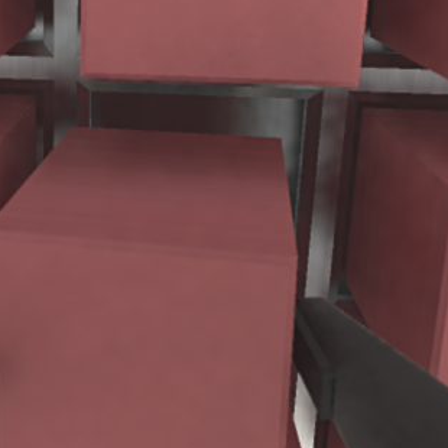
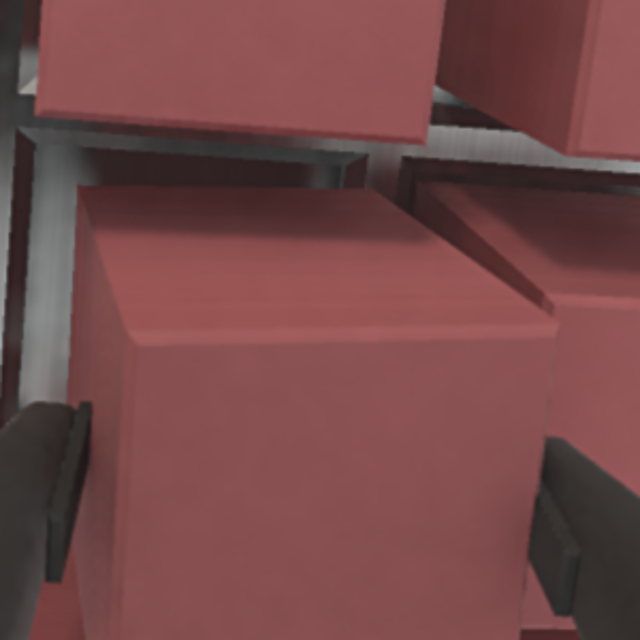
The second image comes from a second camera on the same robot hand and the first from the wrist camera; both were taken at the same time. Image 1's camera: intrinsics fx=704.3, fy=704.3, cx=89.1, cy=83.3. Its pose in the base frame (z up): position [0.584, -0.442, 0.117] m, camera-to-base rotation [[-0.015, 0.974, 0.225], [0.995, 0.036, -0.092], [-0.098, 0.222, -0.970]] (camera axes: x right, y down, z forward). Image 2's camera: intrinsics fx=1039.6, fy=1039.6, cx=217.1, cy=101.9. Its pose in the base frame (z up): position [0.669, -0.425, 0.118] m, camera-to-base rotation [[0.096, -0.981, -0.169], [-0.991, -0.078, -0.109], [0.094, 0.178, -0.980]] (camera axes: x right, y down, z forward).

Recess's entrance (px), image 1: (192, 199)
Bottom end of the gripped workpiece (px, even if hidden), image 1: (172, 226)
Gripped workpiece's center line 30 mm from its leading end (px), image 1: (143, 340)
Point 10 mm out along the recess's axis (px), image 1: (195, 225)
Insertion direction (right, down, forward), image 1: [0.10, -0.22, 0.97]
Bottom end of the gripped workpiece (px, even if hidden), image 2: (217, 328)
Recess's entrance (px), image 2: (179, 308)
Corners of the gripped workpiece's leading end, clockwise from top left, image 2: (83, 190), (363, 194), (338, 452), (69, 465)
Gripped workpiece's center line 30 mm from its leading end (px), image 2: (303, 482)
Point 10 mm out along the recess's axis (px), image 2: (185, 345)
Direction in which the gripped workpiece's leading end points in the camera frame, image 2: [-0.21, -0.18, 0.96]
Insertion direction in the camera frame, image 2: [-0.09, -0.18, 0.98]
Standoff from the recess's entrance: 8.0 mm
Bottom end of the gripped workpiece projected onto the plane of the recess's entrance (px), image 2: (210, 300)
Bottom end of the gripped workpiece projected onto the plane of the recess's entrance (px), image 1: (171, 205)

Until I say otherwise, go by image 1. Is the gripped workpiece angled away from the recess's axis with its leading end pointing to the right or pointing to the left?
Right

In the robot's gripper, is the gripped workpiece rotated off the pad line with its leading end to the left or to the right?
Right

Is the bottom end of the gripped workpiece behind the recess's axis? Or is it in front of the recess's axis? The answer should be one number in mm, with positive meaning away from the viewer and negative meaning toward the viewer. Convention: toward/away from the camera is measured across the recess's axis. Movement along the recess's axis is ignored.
0.8

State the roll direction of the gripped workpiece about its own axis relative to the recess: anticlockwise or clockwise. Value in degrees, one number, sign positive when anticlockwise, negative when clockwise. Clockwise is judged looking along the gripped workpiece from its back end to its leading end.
1.4

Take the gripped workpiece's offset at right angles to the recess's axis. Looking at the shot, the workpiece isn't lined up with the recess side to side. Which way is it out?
Left

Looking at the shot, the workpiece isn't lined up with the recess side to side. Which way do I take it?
Right

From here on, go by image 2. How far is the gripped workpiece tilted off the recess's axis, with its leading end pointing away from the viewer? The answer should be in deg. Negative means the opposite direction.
-1.3
